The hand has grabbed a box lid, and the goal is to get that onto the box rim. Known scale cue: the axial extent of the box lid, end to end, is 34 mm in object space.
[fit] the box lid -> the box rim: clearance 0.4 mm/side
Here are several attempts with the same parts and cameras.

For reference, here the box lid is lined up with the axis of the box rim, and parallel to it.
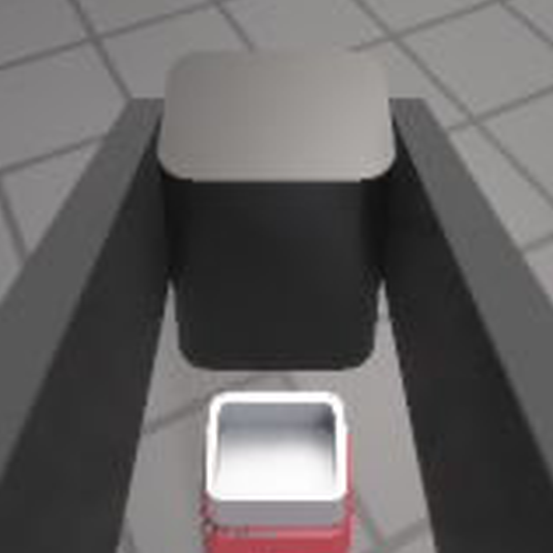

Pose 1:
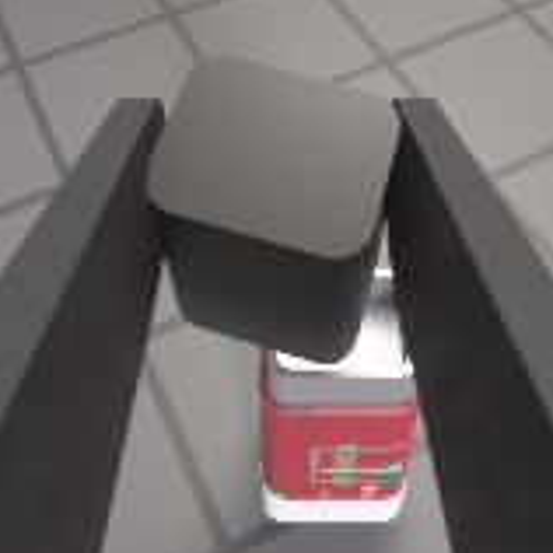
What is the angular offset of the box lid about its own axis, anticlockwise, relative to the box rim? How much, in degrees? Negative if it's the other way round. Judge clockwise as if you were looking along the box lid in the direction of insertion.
-17
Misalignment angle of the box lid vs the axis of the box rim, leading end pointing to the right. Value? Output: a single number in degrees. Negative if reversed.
0
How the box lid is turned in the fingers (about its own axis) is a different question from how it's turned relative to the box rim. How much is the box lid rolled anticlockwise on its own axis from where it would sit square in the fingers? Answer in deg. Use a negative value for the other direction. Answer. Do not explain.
-17
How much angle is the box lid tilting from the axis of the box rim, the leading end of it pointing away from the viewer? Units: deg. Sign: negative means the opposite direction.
10
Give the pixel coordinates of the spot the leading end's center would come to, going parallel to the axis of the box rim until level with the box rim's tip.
[279, 319]

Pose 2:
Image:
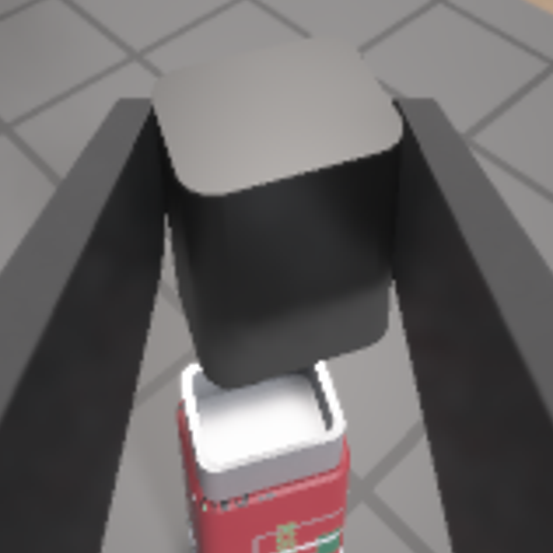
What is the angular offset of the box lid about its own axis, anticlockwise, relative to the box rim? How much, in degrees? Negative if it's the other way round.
3
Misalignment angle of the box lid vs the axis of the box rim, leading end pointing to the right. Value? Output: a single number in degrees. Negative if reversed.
1
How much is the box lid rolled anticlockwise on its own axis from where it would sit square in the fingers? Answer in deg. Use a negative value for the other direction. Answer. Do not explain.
19
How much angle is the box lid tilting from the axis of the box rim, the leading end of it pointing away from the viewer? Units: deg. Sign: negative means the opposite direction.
-1
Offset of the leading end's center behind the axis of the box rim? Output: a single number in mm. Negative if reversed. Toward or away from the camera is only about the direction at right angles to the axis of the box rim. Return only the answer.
1
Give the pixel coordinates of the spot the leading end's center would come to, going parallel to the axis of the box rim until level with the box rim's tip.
[280, 396]

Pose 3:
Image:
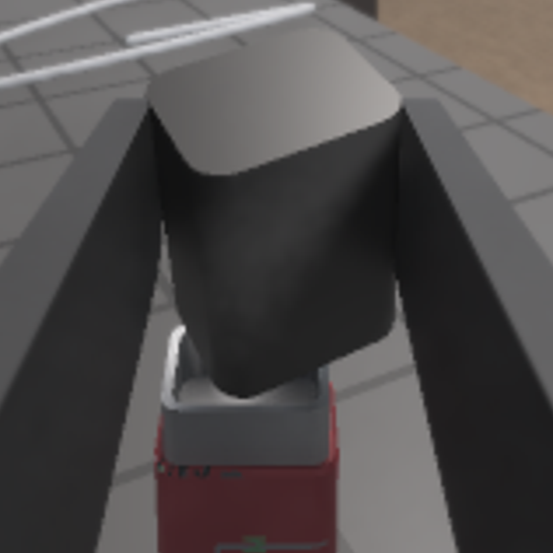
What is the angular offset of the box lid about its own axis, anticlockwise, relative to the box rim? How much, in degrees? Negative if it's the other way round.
26
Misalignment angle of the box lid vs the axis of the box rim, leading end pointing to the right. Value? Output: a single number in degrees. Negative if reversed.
3
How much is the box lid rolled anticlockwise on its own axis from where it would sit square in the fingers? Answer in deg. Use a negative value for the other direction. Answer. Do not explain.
26
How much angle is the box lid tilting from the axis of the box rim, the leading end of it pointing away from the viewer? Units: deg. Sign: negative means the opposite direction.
13
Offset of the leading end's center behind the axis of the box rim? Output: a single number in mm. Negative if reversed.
1
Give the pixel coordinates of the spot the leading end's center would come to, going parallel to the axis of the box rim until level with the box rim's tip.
[283, 361]

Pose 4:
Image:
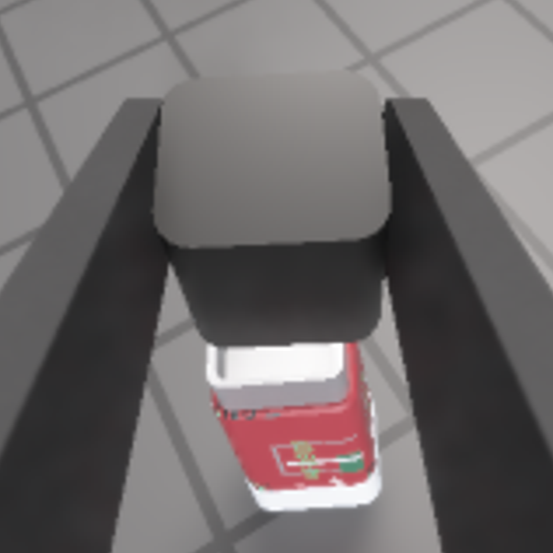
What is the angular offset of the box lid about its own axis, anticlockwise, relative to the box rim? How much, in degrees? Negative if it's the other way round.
0
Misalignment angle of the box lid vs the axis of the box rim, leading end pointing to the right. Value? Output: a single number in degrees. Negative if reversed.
-3
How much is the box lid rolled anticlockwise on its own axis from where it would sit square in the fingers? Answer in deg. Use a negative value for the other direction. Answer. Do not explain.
2
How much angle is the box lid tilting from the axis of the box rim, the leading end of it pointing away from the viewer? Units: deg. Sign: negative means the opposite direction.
11
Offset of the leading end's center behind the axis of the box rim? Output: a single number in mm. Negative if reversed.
-5
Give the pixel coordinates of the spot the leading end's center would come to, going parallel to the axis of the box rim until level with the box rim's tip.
[310, 352]

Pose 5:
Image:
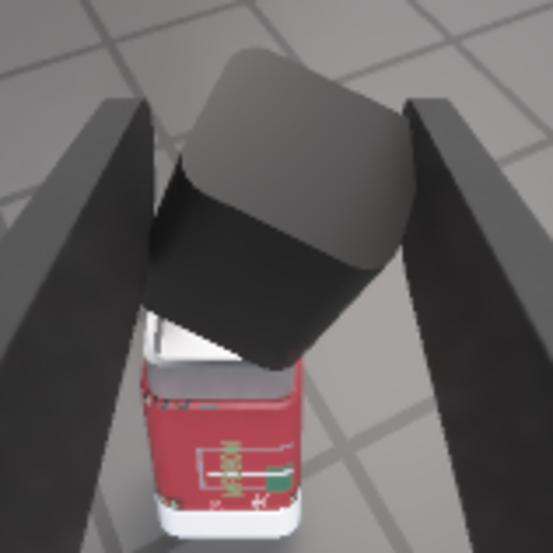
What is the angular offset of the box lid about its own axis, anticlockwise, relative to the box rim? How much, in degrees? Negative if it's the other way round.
-19
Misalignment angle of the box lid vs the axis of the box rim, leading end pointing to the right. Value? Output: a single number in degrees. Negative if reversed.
-14
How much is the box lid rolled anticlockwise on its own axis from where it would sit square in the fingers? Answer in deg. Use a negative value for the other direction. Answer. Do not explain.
-21
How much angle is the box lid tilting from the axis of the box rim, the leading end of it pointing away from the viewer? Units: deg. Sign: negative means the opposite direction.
16
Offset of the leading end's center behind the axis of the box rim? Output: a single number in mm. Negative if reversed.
-2
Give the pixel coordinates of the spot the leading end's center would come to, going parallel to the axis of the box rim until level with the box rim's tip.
[236, 323]

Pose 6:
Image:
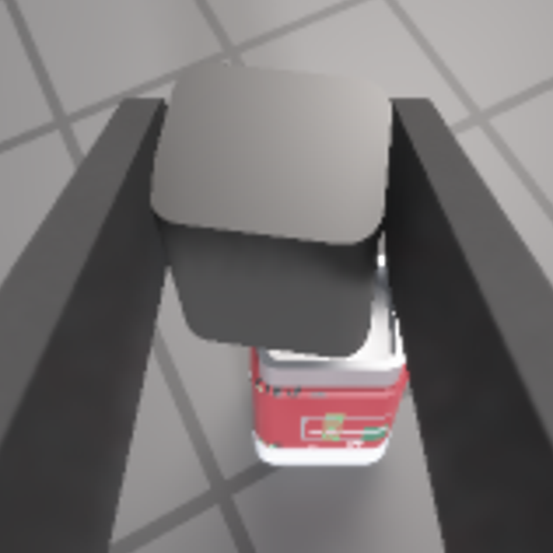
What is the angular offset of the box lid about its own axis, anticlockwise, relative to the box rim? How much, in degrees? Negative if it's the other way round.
-9
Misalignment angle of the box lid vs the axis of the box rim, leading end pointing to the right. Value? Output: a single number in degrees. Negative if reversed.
2
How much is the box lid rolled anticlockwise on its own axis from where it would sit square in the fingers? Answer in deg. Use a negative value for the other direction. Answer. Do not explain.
-9
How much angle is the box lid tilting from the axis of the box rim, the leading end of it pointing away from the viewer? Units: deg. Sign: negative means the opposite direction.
0
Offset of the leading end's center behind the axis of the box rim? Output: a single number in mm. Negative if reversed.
-1
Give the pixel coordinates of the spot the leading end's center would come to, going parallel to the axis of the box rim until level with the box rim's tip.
[282, 310]

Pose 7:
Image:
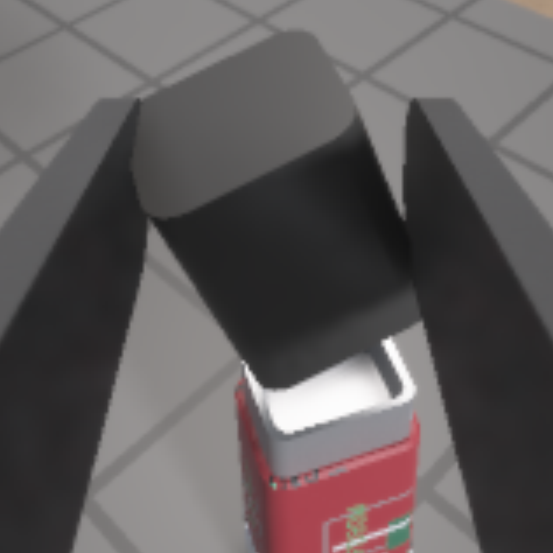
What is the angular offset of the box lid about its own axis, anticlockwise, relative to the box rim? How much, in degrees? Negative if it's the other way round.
-1
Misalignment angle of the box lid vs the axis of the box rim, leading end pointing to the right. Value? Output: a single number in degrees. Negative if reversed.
17
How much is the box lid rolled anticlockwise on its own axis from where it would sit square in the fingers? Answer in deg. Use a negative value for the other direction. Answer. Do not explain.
18
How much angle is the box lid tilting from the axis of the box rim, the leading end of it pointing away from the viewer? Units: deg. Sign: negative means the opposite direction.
6
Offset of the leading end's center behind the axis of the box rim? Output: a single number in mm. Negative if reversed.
0
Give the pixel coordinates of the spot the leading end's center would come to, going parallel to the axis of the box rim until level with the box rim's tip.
[326, 370]
